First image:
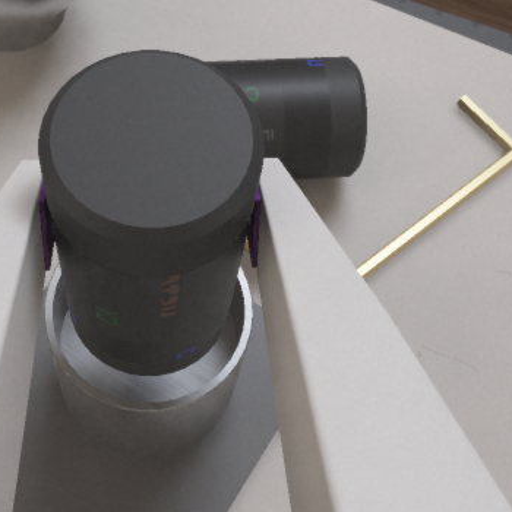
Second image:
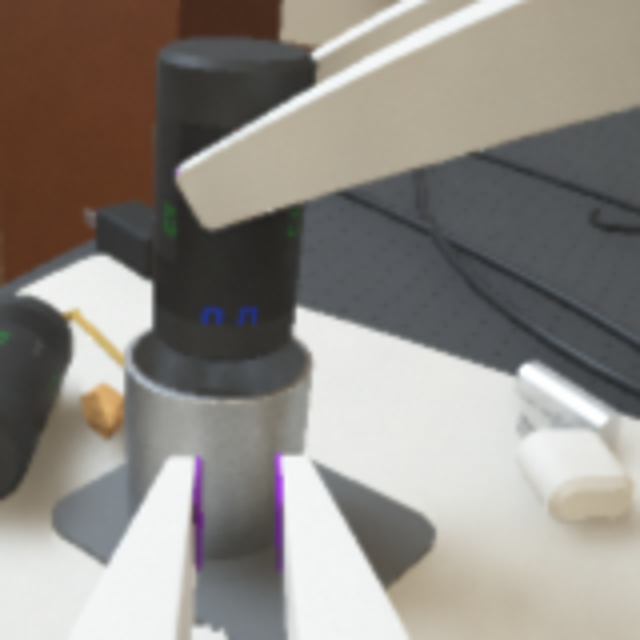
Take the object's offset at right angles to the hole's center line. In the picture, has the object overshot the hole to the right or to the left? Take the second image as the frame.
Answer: It has overshot to the right.
